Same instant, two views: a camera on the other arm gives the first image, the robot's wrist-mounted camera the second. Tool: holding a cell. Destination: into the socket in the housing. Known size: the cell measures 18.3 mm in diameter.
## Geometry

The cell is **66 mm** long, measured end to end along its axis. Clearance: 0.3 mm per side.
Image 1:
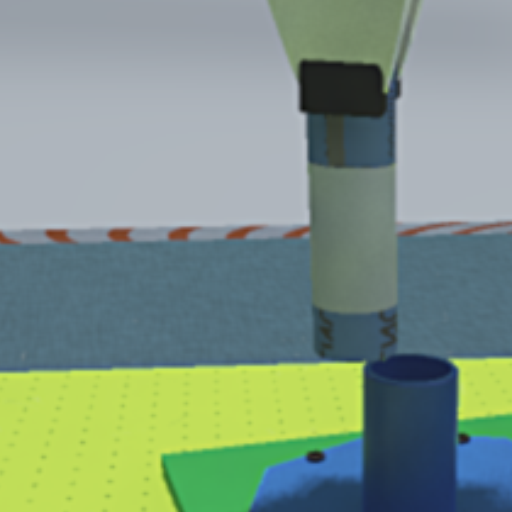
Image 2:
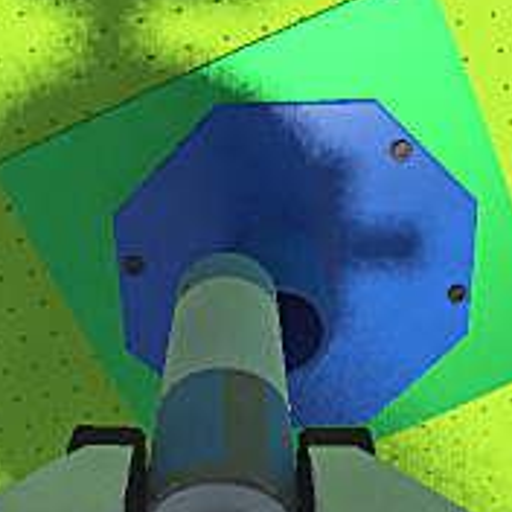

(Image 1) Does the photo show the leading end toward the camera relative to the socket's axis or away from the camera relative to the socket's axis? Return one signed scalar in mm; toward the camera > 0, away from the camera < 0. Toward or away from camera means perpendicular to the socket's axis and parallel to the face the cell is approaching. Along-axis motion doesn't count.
9
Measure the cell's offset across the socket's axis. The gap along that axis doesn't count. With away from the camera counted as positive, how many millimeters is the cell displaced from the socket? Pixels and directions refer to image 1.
-9 mm
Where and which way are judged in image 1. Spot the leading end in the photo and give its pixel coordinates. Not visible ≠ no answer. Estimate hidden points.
(355, 350)
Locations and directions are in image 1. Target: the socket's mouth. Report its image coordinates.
(411, 368)
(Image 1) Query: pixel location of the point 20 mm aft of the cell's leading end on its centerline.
(354, 262)
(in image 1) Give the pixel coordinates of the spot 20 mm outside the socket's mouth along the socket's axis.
(412, 284)
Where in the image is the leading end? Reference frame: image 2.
(226, 297)
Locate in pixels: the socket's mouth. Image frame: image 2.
(276, 333)
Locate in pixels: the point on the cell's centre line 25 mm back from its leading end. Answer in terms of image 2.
(224, 364)
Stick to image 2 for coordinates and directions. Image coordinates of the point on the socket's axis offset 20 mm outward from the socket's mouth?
(282, 387)
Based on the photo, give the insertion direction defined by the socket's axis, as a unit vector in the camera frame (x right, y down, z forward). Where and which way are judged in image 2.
[0.00, -0.25, 0.97]
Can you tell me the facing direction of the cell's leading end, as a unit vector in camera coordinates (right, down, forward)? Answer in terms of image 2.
[0.00, -0.24, 0.97]
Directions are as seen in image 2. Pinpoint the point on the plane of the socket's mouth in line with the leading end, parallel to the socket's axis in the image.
(227, 282)
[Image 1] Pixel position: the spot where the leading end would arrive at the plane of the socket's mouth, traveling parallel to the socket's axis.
(356, 379)
